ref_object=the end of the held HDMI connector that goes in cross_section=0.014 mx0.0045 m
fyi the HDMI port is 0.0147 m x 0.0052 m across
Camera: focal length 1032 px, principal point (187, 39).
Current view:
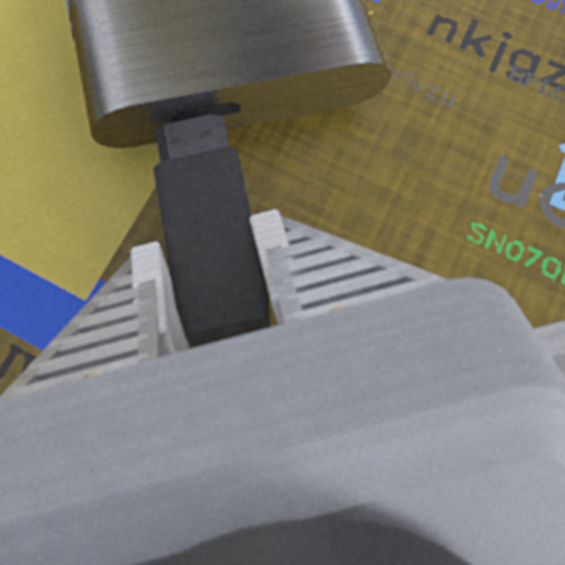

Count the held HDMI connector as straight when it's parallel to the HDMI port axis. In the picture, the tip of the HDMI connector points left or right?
right
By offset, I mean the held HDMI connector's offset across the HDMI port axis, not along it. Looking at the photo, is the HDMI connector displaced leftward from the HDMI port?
Yes
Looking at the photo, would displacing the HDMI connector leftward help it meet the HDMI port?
No
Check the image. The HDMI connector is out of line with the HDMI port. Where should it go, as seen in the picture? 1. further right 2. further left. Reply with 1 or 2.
1
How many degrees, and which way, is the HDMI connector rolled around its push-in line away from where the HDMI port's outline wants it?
8.8° counterclockwise.
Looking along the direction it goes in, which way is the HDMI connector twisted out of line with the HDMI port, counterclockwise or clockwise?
It's twisted 8.8° counterclockwise out of line.
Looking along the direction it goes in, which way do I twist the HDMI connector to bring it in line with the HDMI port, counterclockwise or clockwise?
Twist it 8.8° clockwise.
